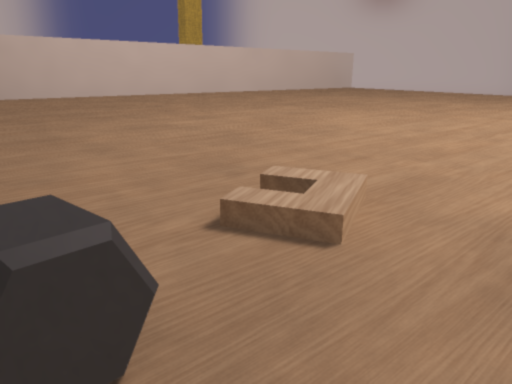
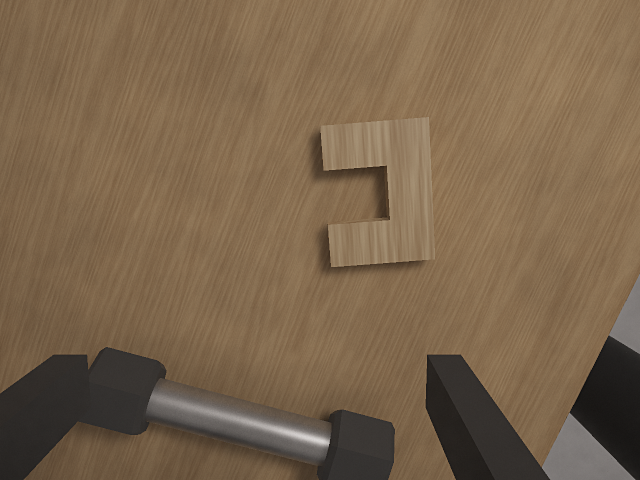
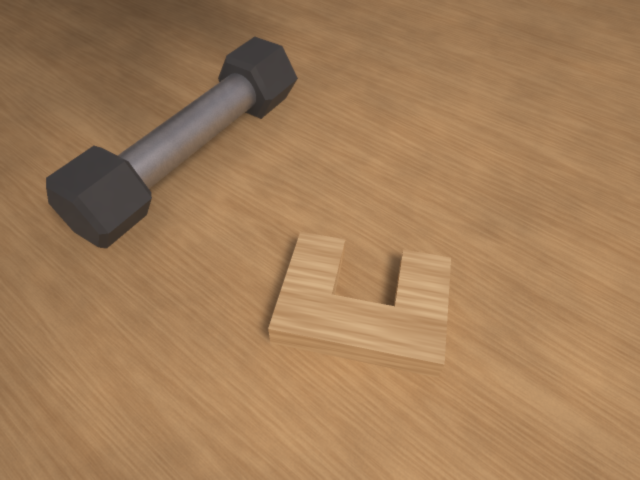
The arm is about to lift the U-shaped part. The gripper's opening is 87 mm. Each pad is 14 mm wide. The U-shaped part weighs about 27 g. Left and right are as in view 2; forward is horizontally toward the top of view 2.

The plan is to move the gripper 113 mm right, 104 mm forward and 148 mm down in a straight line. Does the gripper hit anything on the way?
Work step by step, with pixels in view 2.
Path of the gripper's tip: [257, 381] to [511, 65]
Height above the table: 164 mm to 16 mm
Nothing is in the way.
Answer: No.
